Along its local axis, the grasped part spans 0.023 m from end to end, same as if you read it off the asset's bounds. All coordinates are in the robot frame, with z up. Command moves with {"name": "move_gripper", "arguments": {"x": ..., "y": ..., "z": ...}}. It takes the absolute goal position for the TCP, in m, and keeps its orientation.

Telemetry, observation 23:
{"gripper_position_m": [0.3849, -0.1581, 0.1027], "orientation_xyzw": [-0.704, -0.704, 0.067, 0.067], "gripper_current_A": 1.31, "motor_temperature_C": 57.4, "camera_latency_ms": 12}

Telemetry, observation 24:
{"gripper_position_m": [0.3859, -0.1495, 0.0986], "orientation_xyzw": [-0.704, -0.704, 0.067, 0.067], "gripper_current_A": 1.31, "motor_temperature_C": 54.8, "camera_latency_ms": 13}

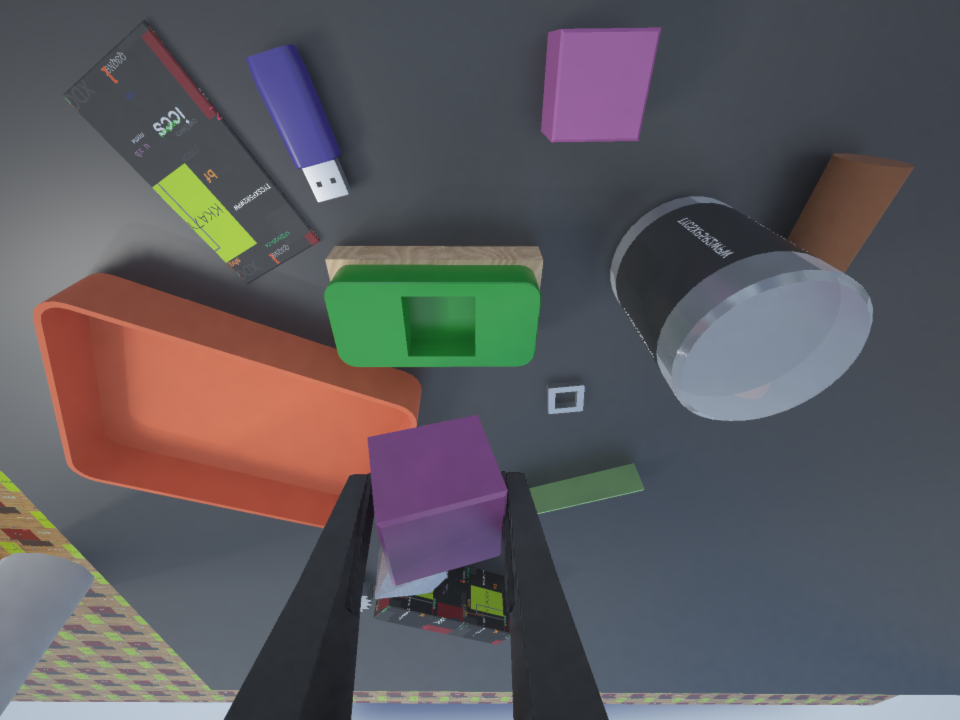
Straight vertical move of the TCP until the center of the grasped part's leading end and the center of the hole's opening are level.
{"name": "move_gripper", "arguments": {"x": 0.3859, "y": -0.1495, "z": 0.0365}}

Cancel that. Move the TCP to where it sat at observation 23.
{"name": "move_gripper", "arguments": {"x": 0.3849, "y": -0.1581, "z": 0.1027}}

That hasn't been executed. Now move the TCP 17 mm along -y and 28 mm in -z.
{"name": "move_gripper", "arguments": {"x": 0.3859, "y": -0.1665, "z": 0.0706}}
